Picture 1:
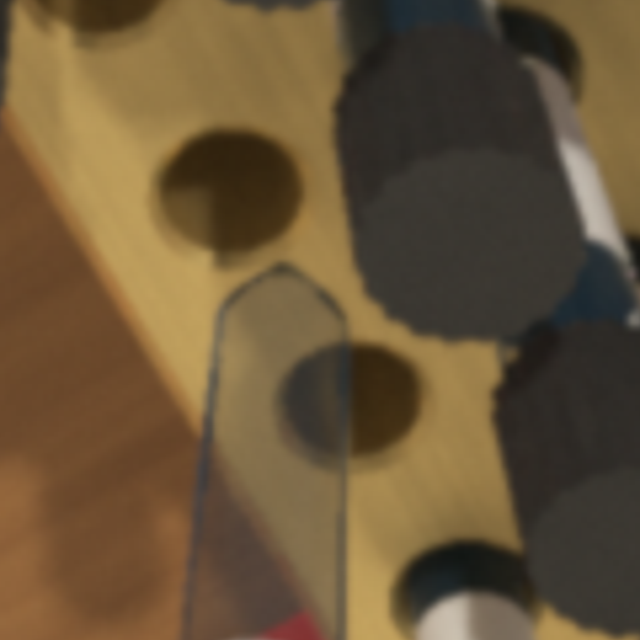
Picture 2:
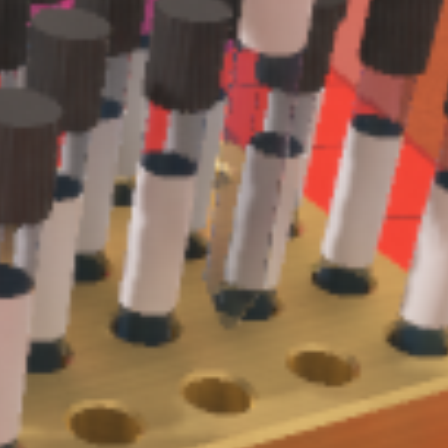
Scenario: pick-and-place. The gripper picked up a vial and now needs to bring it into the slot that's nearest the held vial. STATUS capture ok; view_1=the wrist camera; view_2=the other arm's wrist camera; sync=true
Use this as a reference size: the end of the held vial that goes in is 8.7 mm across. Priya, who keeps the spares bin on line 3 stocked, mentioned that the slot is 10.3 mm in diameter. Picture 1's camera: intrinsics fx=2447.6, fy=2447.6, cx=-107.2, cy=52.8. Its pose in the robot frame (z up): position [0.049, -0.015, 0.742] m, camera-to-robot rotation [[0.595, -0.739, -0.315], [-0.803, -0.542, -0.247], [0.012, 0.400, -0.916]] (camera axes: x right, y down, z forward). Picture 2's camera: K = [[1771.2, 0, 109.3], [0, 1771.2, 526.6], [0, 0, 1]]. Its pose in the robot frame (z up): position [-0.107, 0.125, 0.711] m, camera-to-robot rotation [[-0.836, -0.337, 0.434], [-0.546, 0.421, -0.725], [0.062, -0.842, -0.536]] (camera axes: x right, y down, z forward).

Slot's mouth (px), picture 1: (232, 198)
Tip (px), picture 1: (284, 275)
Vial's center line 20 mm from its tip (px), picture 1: (275, 436)
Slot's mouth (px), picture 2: (218, 392)
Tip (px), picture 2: (227, 324)
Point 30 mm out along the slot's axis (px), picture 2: (252, 212)
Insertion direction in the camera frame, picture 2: [-0.12, 0.79, 0.61]
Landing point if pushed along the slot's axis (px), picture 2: (217, 380)
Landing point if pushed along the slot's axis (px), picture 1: (276, 201)
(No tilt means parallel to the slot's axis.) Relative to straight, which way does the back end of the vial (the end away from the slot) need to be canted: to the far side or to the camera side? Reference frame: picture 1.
Far side
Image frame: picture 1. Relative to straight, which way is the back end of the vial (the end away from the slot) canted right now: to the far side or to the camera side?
Camera side
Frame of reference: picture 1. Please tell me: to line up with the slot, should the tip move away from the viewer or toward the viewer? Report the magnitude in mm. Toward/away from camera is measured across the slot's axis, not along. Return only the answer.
0.6 mm toward
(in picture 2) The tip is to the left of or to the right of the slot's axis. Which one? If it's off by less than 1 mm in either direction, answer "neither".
neither
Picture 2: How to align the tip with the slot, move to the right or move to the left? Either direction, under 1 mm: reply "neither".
neither
